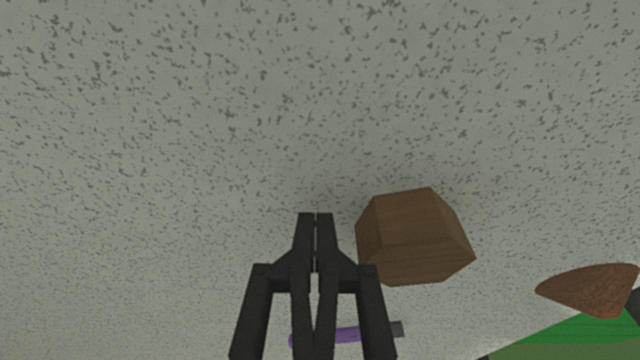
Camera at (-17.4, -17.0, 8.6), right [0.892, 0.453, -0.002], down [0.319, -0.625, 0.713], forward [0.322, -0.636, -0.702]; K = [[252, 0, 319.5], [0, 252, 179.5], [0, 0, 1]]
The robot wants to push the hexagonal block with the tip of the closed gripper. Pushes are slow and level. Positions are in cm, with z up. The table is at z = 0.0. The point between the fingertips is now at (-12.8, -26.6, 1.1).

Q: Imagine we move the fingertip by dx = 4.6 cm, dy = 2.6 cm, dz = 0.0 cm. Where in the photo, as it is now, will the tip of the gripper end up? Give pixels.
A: (419, 217)

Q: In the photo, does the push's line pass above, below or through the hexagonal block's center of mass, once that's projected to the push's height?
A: Above it

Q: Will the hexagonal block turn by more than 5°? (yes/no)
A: yes

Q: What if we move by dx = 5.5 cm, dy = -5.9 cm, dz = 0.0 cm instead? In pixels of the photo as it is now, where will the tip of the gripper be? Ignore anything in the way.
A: (346, 283)

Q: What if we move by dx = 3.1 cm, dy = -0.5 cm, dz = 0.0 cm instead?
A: (361, 240)
